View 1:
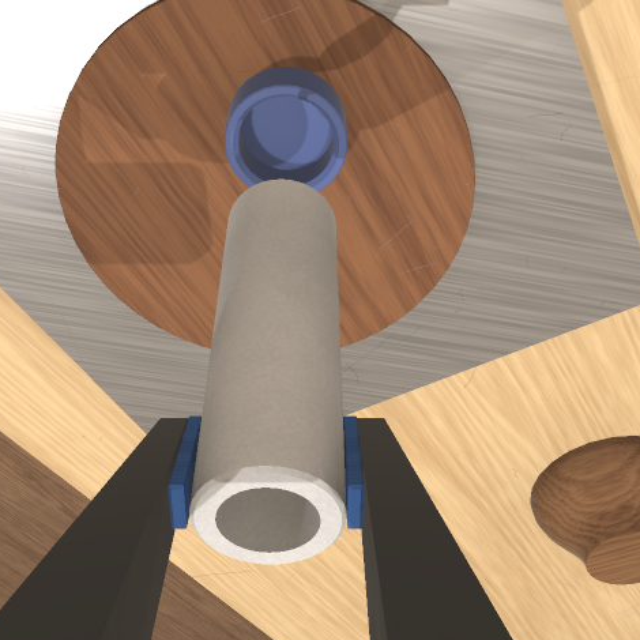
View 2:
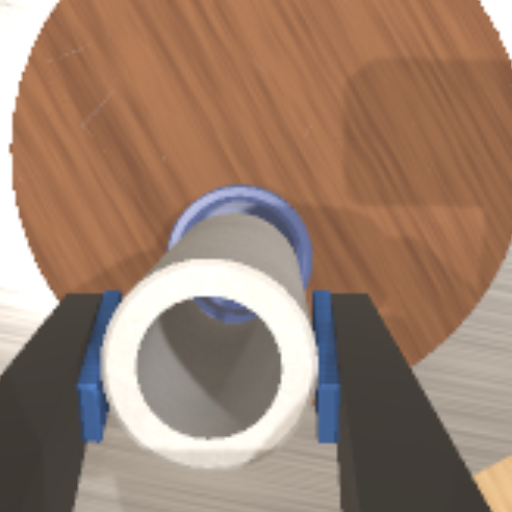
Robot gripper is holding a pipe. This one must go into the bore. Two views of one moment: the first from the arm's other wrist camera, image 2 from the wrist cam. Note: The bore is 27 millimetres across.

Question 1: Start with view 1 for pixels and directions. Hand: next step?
It's lined up and straight, so push it straight in.
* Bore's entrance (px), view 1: [285, 145]
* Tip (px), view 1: [282, 228]
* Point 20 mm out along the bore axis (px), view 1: [283, 182]
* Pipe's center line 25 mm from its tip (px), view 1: [279, 289]
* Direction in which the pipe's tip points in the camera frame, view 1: [0.00, -0.70, 0.71]
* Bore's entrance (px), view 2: [239, 259]
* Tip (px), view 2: [233, 279]
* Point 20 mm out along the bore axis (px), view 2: [237, 268]
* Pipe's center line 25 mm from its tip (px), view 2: [228, 296]
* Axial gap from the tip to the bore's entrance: 41.5 mm
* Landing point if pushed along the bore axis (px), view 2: [238, 258]
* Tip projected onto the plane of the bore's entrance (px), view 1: [286, 146]
